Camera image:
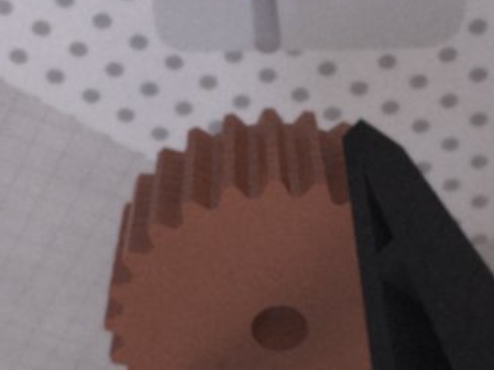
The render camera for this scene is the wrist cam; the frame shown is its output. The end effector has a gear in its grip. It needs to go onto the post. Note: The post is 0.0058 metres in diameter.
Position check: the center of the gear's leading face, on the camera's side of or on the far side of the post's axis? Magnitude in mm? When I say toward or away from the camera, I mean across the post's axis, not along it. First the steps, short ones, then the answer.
Leading end at (273, 241), post at (267, 43)
Gap along the axis ≈ 46.9 mm
Pushed straight on, it lands at (258, 37)
Its miss has a component of 6.1 px towards the camera
Scale that way ≈ 3.84 px/mm
Offset = 6.1 / 3.84 = 1.6 mm
So: Camera's side, 1.6 mm

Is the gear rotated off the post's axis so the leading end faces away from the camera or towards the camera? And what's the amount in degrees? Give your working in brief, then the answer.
If it were straight, the gear would be seen about 53° from end-on
It's seen about 44° from end-on
Its tail end leans 53 - 44 = 9° towards the camera, so its leading end points away from the camera
So: Away, 9°

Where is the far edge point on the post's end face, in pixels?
(268, 54)

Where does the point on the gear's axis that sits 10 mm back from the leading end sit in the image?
(277, 299)

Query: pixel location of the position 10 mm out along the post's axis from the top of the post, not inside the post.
(270, 76)

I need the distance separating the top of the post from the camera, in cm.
16.4 cm

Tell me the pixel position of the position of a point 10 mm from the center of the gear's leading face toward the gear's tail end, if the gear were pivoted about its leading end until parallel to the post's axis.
(278, 307)
